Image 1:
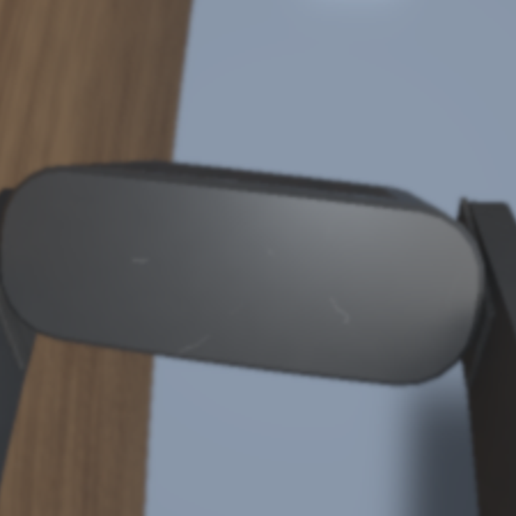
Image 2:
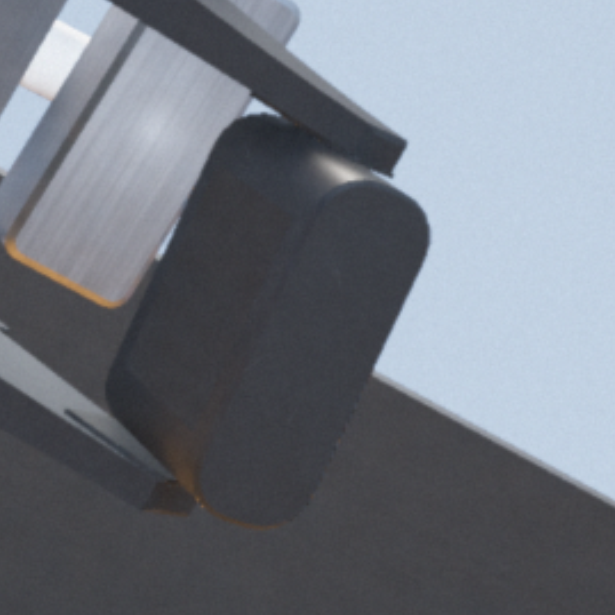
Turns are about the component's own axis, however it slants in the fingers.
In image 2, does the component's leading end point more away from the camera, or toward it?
toward
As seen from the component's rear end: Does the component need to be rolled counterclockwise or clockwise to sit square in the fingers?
counterclockwise
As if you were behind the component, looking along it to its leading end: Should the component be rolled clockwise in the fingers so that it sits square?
no
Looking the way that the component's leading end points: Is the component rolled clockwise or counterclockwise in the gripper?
clockwise
